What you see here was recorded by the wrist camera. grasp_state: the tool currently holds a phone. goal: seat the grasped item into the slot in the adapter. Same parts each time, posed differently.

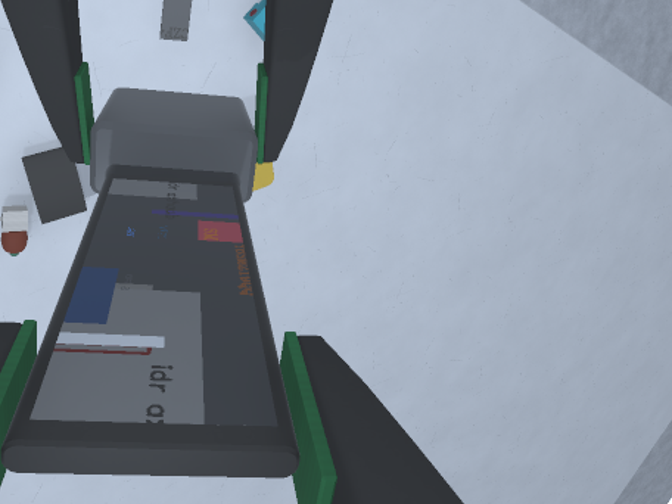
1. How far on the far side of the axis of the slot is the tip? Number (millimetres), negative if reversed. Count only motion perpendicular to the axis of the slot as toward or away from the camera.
0.0
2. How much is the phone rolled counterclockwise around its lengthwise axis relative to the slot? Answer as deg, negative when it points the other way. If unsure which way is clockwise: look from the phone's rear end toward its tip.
0
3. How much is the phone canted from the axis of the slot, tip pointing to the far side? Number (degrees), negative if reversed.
0
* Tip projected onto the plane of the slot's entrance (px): [173, 179]
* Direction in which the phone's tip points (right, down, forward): [-0.06, -0.35, 0.94]

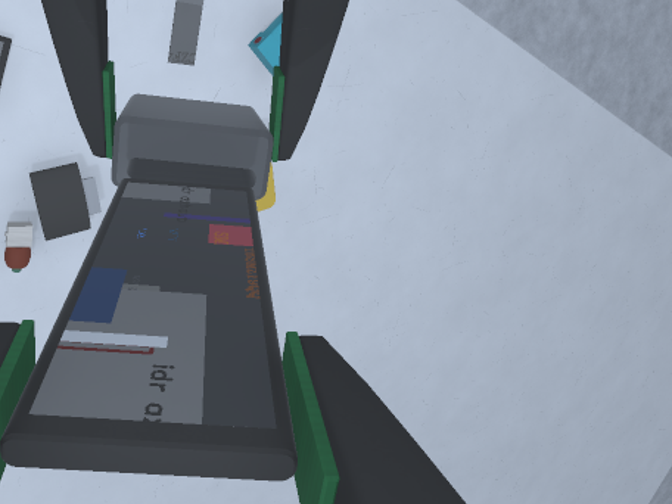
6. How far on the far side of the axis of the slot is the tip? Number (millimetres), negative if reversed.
+1.8
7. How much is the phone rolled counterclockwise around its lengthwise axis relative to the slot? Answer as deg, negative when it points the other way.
+2
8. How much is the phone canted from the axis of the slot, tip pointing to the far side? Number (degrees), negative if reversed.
-3
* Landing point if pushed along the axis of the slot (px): [187, 178]
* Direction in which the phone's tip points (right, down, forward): [-0.02, -0.33, 0.94]

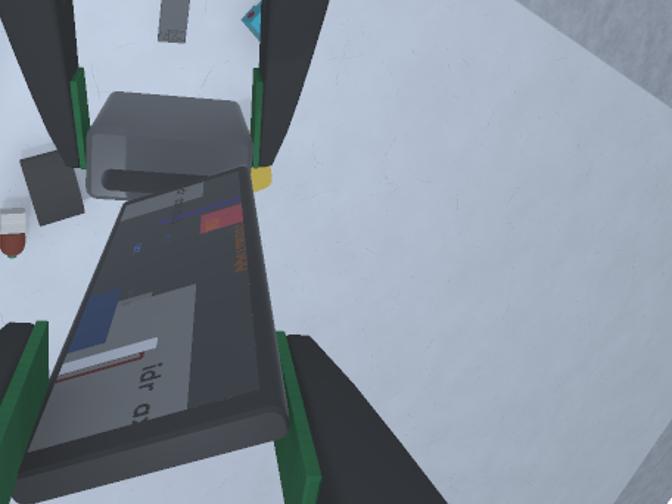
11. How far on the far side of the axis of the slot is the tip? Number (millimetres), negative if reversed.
0.0
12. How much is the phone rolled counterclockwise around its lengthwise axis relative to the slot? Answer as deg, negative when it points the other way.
+23
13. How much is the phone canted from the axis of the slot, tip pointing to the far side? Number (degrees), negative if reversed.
+1
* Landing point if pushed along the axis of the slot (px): [186, 184]
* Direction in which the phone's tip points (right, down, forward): [-0.02, -0.33, 0.95]

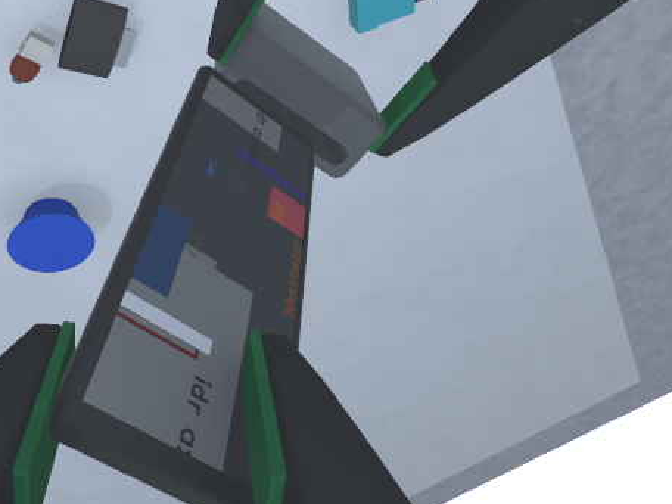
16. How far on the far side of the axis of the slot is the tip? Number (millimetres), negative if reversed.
-10.9
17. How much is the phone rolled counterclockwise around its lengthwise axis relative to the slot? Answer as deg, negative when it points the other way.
-2
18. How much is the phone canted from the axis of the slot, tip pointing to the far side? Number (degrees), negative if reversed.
-10
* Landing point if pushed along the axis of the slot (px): [257, 100]
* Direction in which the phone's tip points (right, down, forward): [0.17, -0.62, 0.77]
